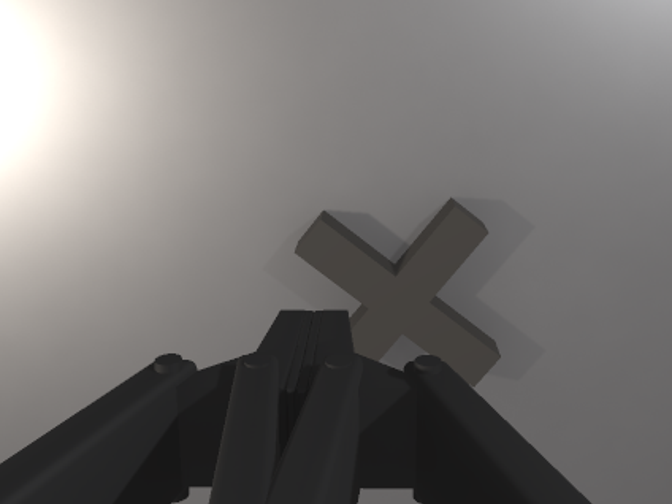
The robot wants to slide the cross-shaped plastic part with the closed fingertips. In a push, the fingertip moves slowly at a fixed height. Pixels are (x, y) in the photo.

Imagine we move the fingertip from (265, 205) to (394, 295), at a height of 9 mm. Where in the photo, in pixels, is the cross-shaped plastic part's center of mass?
(398, 298)

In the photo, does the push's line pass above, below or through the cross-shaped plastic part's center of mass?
Through it

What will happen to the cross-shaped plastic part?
It slides along with almost no turn.
